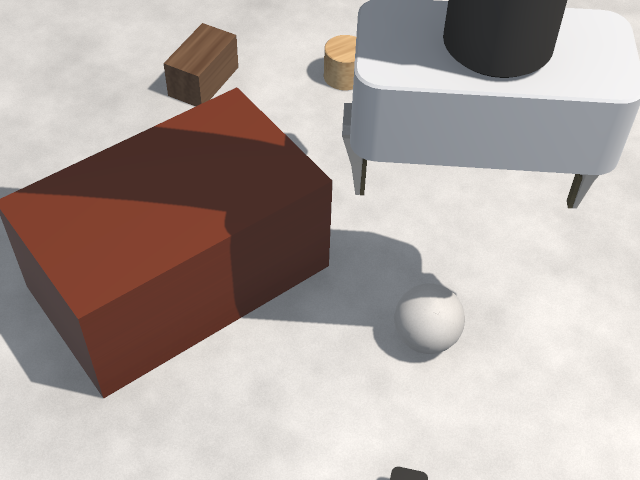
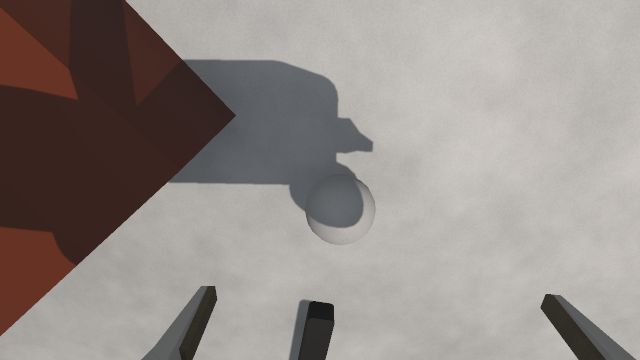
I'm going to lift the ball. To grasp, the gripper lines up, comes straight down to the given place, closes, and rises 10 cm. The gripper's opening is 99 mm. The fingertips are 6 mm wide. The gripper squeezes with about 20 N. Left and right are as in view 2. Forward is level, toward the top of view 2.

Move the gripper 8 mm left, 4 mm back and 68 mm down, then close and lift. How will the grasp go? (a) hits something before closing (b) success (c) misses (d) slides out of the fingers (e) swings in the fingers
d

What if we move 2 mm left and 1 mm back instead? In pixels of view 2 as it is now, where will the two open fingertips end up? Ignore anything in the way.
(211, 294) and (534, 302)

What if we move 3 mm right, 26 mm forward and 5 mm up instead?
(208, 229) and (593, 237)

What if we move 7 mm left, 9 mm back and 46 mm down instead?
(235, 232) and (459, 237)

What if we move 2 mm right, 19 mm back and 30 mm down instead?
(250, 272) and (492, 278)

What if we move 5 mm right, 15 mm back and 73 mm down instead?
(273, 212) and (462, 216)

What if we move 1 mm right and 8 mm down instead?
(228, 274) and (531, 281)

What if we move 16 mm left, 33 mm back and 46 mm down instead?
(221, 273) and (430, 278)
